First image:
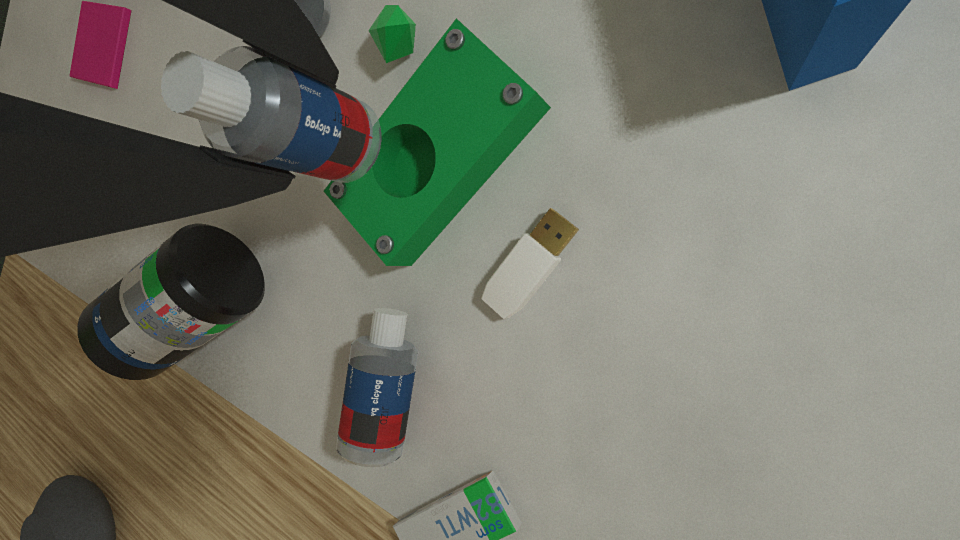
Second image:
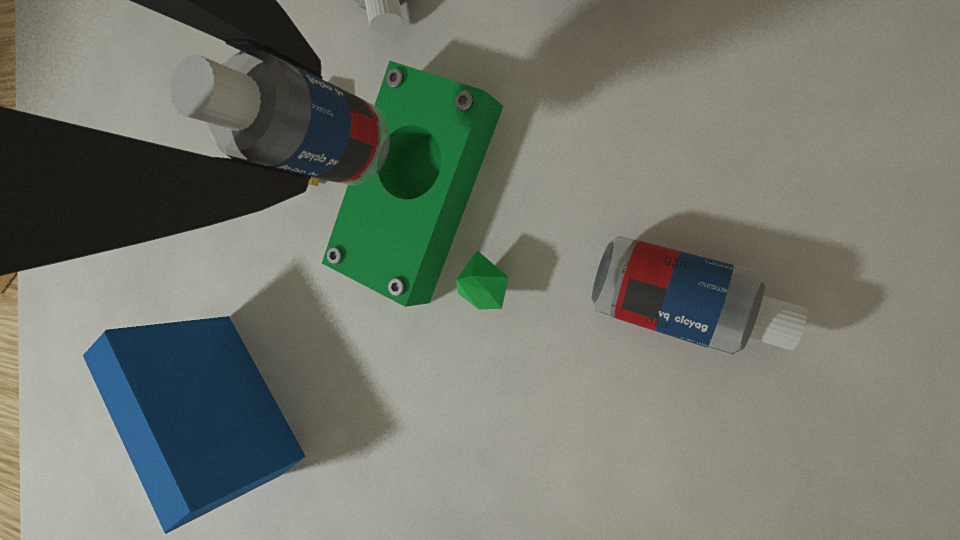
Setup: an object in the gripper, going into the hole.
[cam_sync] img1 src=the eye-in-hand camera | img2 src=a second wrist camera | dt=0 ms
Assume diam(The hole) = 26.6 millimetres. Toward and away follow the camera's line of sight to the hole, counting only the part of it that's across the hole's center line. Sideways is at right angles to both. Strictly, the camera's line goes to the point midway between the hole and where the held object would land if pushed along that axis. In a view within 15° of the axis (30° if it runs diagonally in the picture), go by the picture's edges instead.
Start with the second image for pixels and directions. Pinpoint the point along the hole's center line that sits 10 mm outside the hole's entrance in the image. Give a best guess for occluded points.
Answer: (393, 157)
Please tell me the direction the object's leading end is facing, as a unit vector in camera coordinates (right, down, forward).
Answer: [0.39, -0.01, 0.92]
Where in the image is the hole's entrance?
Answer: (408, 162)
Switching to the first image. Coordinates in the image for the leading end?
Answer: (349, 142)
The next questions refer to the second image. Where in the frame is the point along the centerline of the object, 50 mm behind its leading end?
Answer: (218, 95)
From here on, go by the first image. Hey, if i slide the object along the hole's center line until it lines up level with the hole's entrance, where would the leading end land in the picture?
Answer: (402, 160)
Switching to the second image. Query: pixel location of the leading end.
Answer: (357, 144)
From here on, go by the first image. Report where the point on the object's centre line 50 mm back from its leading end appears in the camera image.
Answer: (208, 91)
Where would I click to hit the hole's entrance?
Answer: (403, 160)
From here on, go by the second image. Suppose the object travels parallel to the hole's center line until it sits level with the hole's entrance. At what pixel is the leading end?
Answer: (409, 162)
